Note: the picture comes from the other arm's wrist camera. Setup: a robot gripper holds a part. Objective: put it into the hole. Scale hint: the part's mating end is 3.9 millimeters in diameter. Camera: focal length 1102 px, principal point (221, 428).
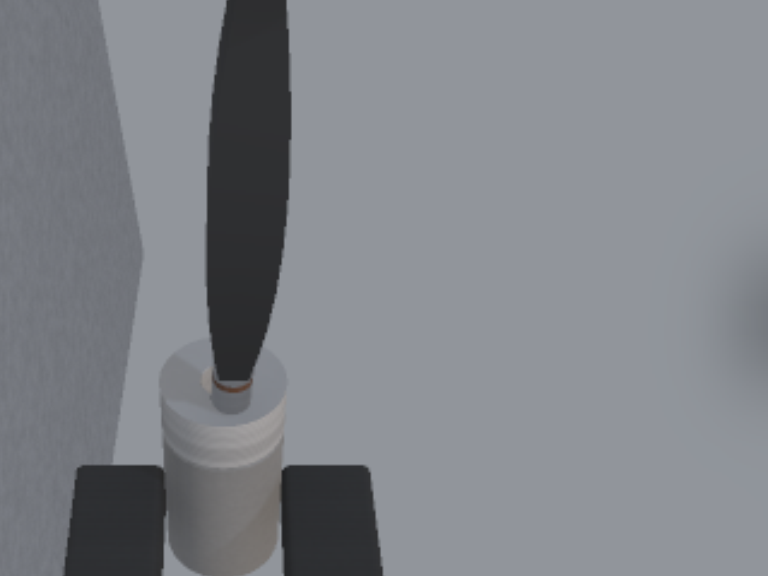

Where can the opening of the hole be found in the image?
(223, 379)

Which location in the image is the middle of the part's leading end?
(230, 400)

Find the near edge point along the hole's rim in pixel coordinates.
(223, 395)

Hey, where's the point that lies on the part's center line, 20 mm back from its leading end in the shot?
(241, 245)

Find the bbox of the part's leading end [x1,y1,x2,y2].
[211, 385, 250, 415]

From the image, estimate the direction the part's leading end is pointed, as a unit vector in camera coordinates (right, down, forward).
[-0.04, 0.64, 0.77]

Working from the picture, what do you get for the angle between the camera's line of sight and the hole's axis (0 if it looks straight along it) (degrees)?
45.4

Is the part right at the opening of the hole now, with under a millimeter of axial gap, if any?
yes

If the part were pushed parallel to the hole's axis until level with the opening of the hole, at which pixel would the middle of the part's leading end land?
(230, 402)

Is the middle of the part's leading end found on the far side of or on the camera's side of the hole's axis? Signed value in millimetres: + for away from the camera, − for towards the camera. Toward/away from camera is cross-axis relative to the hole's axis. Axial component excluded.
-3.1

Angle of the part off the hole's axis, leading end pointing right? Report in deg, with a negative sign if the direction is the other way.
-2.3

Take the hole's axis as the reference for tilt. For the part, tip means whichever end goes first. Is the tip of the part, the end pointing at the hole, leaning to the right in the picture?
No

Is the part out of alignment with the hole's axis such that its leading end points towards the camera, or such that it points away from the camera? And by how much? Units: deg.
3.4° away
